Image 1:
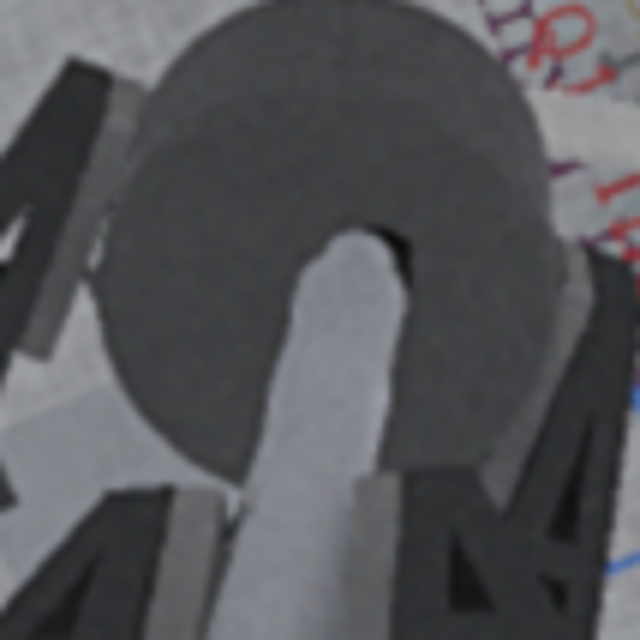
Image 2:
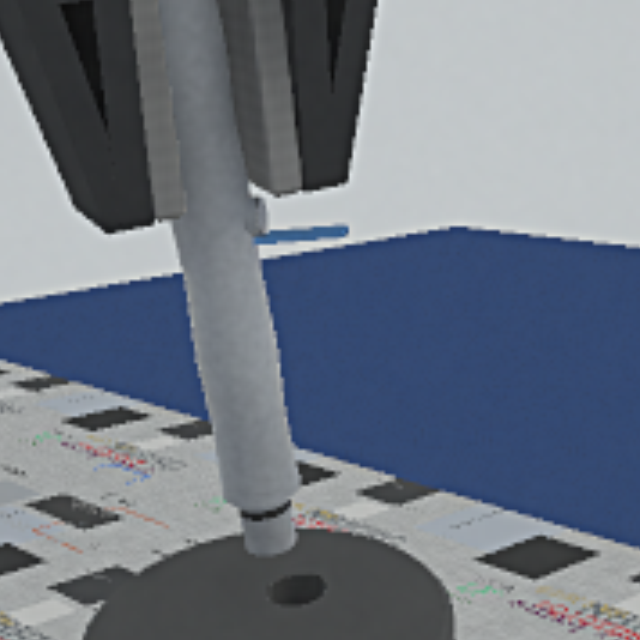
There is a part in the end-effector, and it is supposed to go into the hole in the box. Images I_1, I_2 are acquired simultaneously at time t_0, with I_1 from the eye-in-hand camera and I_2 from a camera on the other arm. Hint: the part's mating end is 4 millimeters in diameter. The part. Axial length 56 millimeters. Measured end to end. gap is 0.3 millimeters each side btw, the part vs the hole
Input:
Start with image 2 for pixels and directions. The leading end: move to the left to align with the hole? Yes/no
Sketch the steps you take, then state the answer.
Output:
Leading end at (271, 543), hole at (296, 589)
Gap along the axis ≈ 3.5 mm
Pushed straight in, it lands at (275, 582)
Its miss has a component of 19.3 px to the left
Scale that way ≈ 12.9 px/mm
Offset = 19.3 / 12.9 = 1.5 mm
=> no
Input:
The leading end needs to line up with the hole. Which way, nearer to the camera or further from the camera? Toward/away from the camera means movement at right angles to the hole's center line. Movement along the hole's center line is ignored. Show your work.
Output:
Image 2: leading end at (271, 543), hole at (296, 589)
Image 1: leading end at (357, 263), hole at (379, 262)
Let g be the gap along the axis, d the offset away from image 2's camera, and s the offset to the right in image 2
s ≈ -1.5 mm
In image 2 it looks 3.7 mm out along the axis: 0.86 g + 0.52 d = 3.7
In image 1 it looks 0.1 mm out along the axis: 0.45 g - 0.88 d + 0.15 s = 0.1
Solving: g = 3.5 mm, d = 1.4 mm
=> nearer
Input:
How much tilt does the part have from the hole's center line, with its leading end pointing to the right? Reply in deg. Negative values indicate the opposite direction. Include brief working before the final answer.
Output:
Leading end at (271, 543)
30 mm back along its center line: (204, 171)
If it were straight, that would be at (228, 171)
The difference has a component of 24.2 px to the left
At about 14.21 px/mm, that's 24.2 / 14.21 = 1.7 mm
Its rear end leans asin(1.7 / 30) = 3° that way, so its leading end points to the right
=> +3
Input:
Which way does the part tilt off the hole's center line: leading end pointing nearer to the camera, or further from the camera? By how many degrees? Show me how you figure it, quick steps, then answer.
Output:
If it were straight, the part would be seen about 61° from end-on
It's seen about 62° from end-on
Its rear end leans 62 - 61 = 1° further from the camera, so its leading end points nearer to the camera
=> nearer, 1°
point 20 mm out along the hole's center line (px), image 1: (366, 439)
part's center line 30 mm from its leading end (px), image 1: (299, 537)
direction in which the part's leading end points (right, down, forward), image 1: [0.09, -0.25, 0.97]
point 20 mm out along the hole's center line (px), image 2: (269, 351)
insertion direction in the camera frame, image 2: [0.08, 0.93, 0.35]
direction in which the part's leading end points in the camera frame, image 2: [0.14, 0.93, 0.33]
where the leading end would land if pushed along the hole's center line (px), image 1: (360, 236)
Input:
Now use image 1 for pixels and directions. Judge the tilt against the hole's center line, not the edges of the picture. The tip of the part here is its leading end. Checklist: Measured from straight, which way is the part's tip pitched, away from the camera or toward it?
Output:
The tip is pitched 2° away from the camera.
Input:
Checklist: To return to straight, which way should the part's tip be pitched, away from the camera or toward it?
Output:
The tip should be pitched 2° toward the camera.
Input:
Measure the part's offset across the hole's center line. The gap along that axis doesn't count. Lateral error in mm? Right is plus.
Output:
-1.3 mm
